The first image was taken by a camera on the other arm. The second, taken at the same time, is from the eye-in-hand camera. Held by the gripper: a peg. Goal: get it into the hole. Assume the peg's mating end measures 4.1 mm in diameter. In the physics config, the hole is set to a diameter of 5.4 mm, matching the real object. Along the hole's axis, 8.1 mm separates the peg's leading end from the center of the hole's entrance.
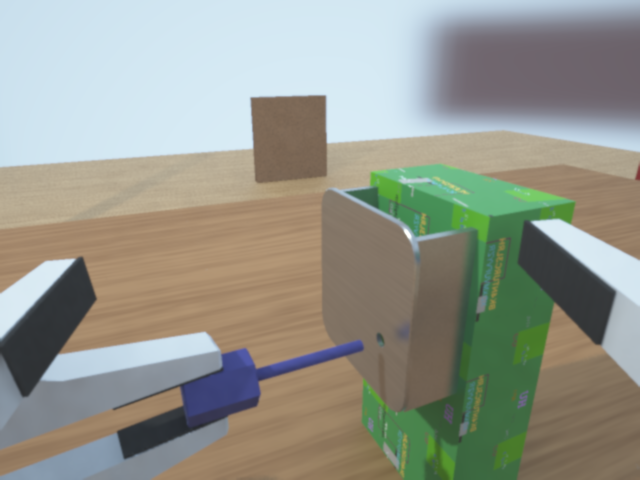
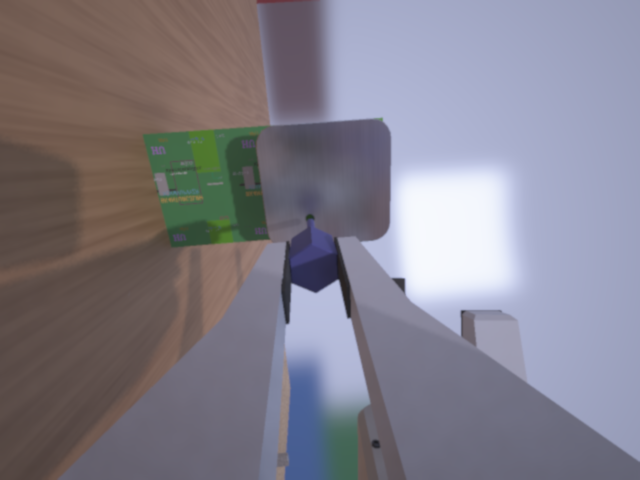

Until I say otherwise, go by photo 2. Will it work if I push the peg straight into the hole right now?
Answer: Yes. It's lined up and straight, so slide it straight in.
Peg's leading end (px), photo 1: (360, 345)
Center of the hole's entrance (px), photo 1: (380, 339)
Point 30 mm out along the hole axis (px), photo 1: (303, 361)
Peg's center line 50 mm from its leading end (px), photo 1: (220, 385)
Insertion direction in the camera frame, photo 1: [0.91, -0.16, 0.39]
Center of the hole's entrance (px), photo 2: (310, 218)
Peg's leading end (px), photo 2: (310, 222)
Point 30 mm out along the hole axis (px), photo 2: (311, 234)
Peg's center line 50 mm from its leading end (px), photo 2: (313, 256)
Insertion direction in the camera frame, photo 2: [-0.05, -0.32, 0.95]
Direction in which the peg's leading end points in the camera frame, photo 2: [-0.05, -0.32, 0.95]
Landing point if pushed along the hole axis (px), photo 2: (310, 218)
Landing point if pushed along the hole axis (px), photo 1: (380, 339)
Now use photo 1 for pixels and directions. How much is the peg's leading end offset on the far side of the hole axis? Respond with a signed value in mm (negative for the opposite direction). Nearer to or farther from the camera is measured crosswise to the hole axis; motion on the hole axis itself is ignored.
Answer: -0.1
